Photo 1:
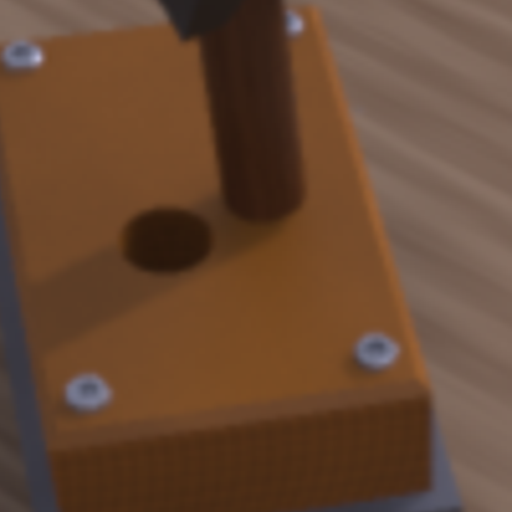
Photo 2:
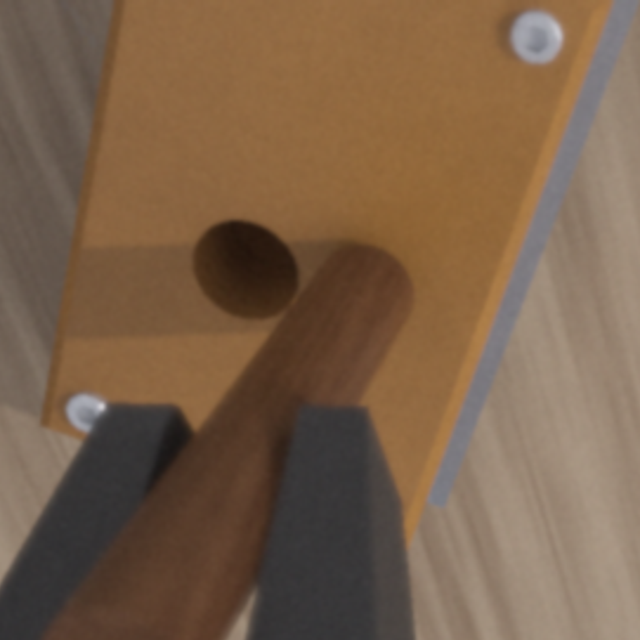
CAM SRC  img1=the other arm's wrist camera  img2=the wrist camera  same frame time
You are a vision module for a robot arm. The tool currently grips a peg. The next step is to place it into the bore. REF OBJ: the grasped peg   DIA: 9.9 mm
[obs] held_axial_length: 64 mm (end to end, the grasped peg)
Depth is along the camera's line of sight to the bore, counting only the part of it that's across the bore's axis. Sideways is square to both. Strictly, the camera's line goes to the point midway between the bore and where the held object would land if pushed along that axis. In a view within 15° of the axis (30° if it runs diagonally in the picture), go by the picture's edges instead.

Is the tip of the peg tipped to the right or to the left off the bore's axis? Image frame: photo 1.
Right
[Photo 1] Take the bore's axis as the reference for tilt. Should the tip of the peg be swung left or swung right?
It should be swung left.
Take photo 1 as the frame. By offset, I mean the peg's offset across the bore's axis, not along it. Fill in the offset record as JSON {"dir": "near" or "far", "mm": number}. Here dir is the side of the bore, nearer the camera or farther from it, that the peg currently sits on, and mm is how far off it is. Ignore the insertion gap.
{"dir": "far", "mm": 5.0}
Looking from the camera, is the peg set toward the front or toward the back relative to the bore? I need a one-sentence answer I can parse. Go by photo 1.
It is set toward the back.
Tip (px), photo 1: (264, 192)
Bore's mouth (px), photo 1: (166, 240)
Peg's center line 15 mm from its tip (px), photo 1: (249, 86)
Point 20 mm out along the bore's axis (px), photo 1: (149, 97)
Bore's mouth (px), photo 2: (245, 271)
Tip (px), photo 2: (366, 290)
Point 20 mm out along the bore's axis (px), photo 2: (185, 358)
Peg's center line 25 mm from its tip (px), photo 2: (294, 400)
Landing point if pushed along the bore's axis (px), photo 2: (370, 283)
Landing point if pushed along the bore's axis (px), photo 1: (265, 204)
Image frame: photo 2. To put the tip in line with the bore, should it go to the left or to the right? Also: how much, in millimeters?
11.2 mm left
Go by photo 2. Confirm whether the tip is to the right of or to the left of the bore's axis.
Right
